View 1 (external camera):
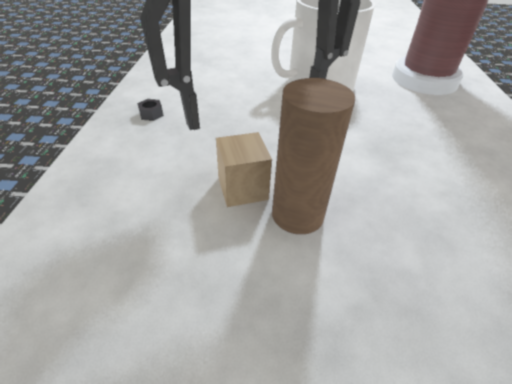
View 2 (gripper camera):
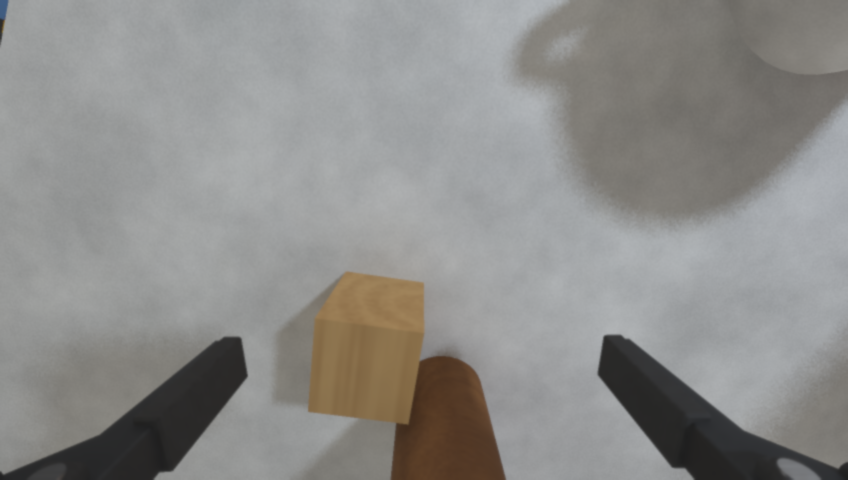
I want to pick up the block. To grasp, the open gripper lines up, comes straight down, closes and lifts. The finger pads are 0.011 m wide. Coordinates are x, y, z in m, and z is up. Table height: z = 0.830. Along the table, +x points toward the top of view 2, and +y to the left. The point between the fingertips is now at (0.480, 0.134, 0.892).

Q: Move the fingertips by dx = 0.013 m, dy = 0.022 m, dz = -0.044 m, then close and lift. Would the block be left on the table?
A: Yes

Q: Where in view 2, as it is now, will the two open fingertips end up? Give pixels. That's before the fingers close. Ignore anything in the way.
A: (246, 263) and (494, 262)

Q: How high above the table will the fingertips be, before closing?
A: 0.019 m

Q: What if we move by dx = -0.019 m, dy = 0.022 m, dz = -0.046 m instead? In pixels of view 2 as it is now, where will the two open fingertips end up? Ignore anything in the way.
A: (258, 330) and (487, 328)

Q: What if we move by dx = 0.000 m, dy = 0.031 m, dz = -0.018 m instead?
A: (183, 324) and (480, 323)
